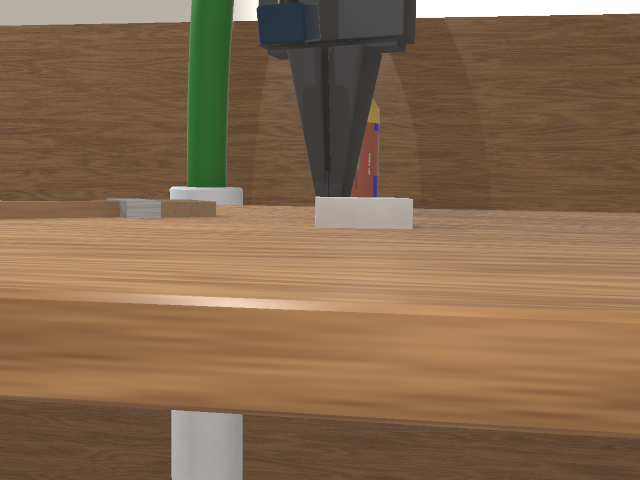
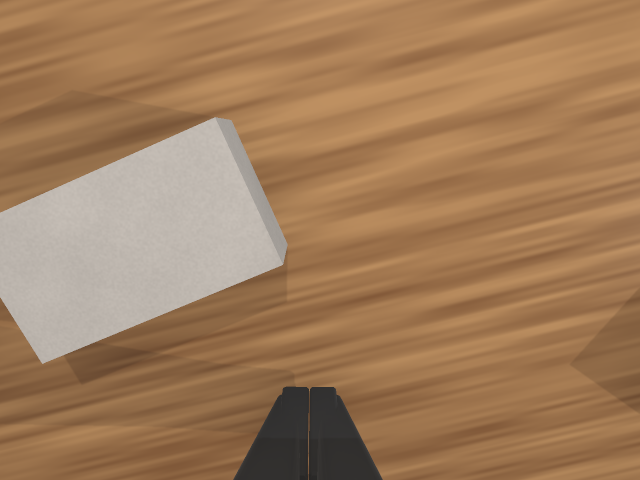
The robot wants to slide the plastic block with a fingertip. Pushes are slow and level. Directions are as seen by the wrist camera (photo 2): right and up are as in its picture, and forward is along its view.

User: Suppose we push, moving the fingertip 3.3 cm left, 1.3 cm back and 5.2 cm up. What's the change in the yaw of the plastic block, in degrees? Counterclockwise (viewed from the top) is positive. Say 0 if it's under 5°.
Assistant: 28
